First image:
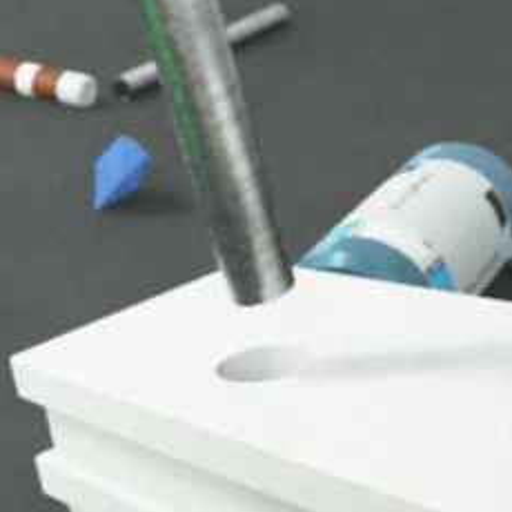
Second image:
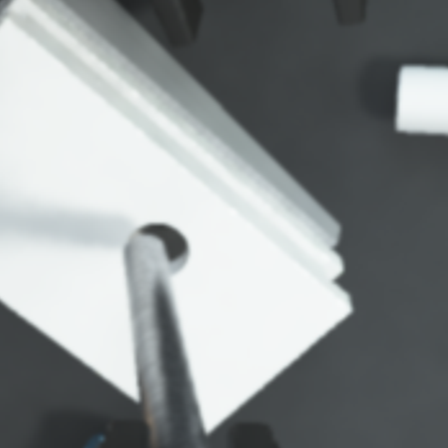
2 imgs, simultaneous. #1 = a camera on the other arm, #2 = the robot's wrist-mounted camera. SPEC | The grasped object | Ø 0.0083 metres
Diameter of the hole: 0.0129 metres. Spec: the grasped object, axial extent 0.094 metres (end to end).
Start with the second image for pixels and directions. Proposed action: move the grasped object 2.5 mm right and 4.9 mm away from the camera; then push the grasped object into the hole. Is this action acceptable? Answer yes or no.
No. Swing the grasped object's tail end 5.8° left and 8.4° away from the camera, pivoting on its leading end. Then make that move, and slide it straight in.
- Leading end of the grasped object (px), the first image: [262, 289]
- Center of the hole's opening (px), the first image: [263, 363]
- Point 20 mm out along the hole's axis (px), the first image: [240, 210]
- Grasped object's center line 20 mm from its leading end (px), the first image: [215, 130]
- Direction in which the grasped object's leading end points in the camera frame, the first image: [0.33, 0.78, 0.53]
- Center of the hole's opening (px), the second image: [157, 251]
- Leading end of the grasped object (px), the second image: [144, 255]
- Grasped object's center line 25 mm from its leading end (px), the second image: [153, 309]
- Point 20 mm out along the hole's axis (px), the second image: [152, 303]
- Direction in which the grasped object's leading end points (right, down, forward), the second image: [-0.13, -0.34, 0.93]
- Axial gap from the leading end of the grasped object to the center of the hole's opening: 11.4 mm
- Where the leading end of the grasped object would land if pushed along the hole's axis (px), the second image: [147, 227]
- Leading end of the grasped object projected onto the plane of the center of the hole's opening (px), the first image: [275, 376]
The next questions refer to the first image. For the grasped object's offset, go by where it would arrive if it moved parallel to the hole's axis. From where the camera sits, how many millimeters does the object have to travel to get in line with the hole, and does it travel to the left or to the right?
1.2 mm, to the left
